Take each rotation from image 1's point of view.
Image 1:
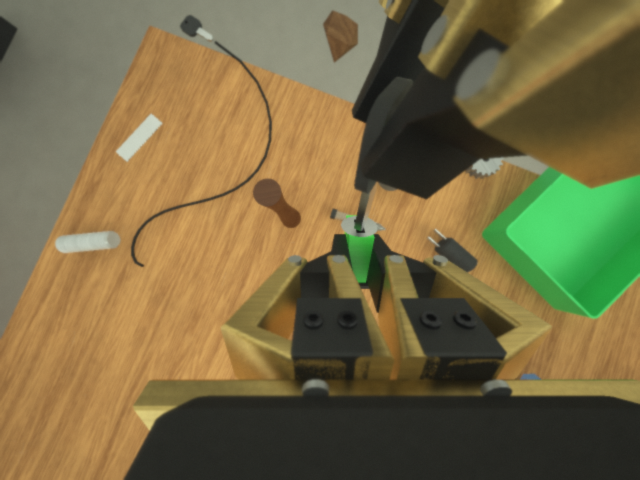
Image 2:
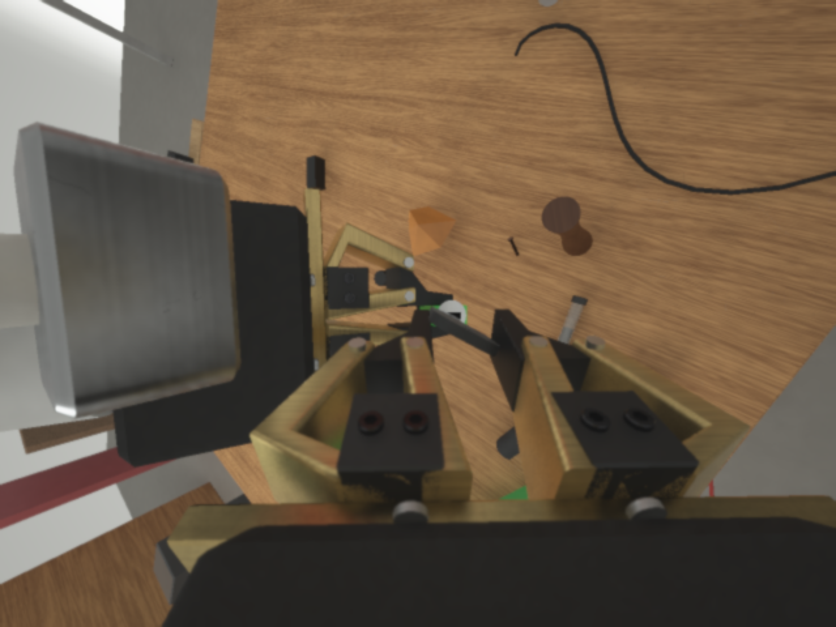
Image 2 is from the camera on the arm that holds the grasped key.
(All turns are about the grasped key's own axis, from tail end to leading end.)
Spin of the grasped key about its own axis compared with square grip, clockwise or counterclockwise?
Clockwise
